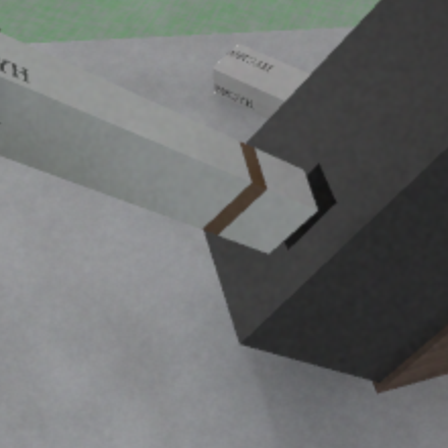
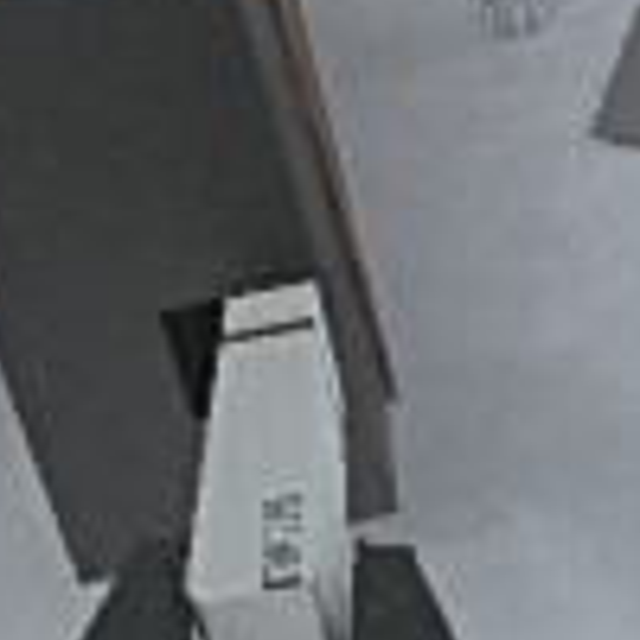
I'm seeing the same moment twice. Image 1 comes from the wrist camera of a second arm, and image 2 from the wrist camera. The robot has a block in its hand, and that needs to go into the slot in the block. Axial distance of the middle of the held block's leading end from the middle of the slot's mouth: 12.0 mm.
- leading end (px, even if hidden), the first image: [289, 213]
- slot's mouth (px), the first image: [303, 206]
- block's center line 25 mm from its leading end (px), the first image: [198, 176]
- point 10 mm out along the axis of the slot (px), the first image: [271, 193]
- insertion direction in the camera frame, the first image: [0.68, 0.31, 0.67]
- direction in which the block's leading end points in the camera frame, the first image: [0.68, 0.31, 0.67]
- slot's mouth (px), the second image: [220, 356]
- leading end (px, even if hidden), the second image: [284, 341]
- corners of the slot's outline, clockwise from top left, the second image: [157, 312], [247, 290], [283, 398], [193, 420]
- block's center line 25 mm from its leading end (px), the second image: [281, 411]
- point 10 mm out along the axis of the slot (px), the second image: [216, 381]
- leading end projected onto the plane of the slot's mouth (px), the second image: [285, 312]
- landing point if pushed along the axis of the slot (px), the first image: [328, 229]

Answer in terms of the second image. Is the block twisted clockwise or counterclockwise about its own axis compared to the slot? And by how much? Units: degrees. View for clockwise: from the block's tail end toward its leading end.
4° clockwise

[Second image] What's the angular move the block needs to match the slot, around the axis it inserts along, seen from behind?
4 degrees counterclockwise

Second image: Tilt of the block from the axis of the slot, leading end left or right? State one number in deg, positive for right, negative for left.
0

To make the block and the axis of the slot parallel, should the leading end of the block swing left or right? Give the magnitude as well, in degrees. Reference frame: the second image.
0°

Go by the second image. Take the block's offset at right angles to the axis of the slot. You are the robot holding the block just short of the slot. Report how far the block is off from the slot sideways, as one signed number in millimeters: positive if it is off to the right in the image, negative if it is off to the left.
+8.3 mm

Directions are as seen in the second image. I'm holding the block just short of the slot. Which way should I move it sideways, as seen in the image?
Left.

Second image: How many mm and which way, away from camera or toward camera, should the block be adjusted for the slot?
7.5 mm away from the camera.

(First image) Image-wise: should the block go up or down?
Up
